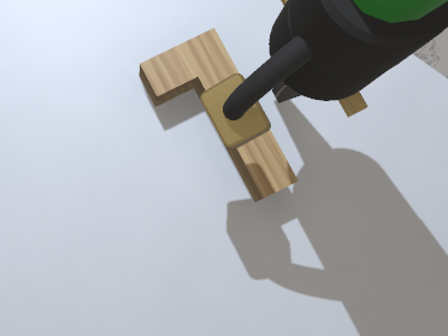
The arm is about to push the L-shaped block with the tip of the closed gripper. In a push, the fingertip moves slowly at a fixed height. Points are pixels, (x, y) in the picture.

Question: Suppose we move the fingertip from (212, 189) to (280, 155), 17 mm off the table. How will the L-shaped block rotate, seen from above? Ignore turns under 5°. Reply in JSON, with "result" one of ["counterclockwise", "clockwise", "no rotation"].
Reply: {"result": "counterclockwise"}
